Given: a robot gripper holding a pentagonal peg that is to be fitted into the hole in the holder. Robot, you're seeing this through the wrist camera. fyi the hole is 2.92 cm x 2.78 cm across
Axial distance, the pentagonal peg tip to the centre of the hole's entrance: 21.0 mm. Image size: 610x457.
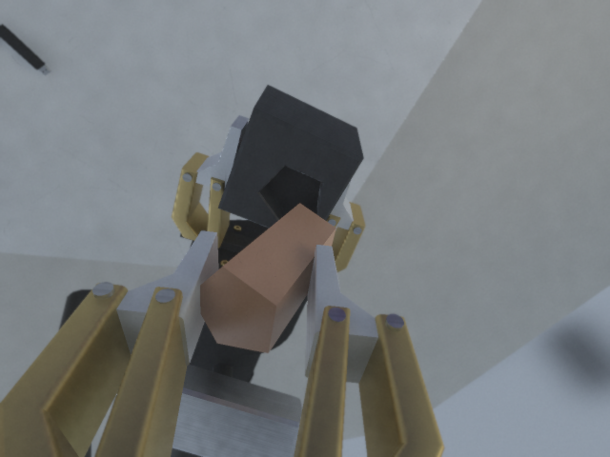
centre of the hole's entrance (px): (292, 196)
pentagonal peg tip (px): (304, 237)
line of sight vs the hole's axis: 31°
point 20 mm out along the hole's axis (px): (288, 221)
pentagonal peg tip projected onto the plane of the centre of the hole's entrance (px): (306, 210)
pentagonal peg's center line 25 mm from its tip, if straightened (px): (300, 279)

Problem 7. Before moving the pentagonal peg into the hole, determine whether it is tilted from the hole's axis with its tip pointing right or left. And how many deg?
right, 20°

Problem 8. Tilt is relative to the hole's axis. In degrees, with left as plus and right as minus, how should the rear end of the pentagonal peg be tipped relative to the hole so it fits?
-20°

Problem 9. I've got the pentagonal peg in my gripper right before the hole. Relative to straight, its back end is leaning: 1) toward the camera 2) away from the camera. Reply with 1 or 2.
1

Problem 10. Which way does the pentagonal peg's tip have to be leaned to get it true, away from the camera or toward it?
Toward

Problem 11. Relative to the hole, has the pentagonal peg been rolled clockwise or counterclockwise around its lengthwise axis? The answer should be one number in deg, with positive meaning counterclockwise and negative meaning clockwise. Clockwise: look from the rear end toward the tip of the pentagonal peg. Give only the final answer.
-2

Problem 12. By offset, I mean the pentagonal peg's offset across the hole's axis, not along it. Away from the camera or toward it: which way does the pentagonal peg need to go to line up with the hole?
toward

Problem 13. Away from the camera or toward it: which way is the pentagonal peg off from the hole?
away
